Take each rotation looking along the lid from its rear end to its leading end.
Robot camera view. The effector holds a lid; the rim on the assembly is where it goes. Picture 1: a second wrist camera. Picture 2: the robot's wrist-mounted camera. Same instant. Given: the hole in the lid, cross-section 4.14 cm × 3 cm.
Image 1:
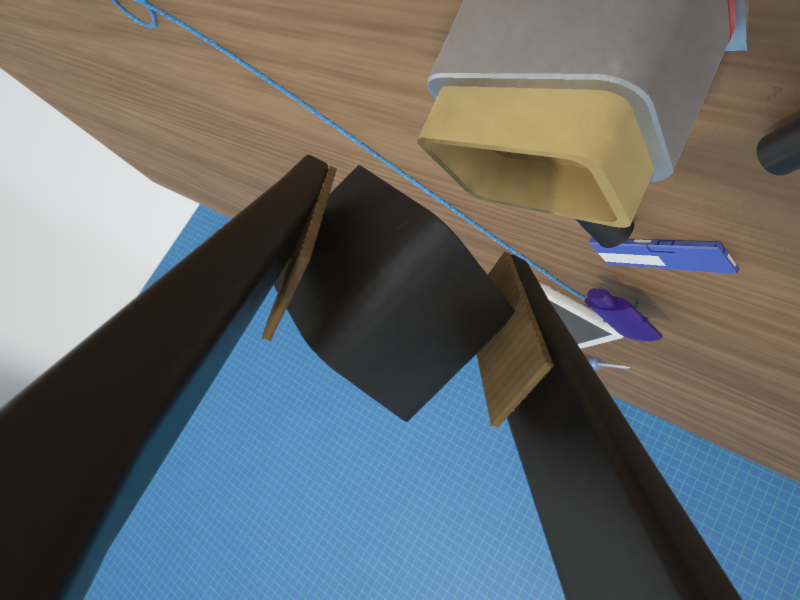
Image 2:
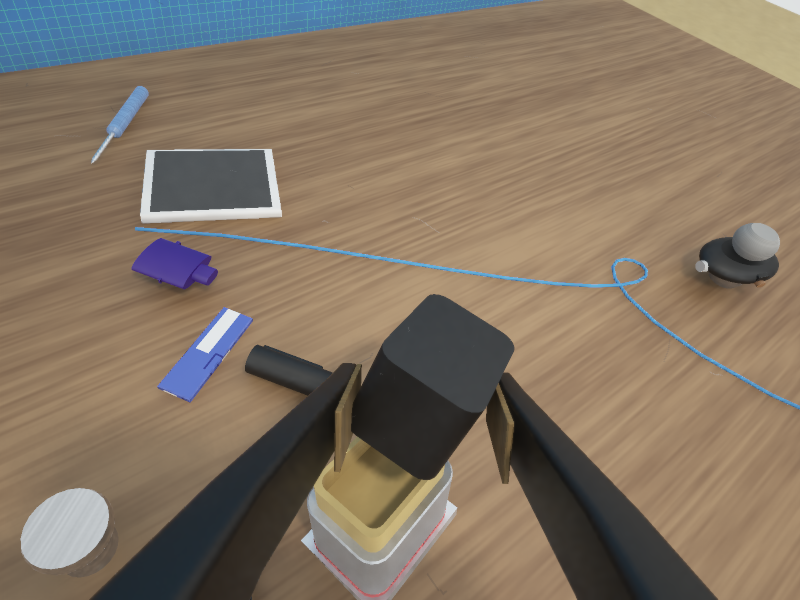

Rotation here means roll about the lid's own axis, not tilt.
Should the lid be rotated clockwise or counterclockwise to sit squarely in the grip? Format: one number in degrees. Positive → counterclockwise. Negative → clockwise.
22.4
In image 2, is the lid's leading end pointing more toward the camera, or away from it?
Away
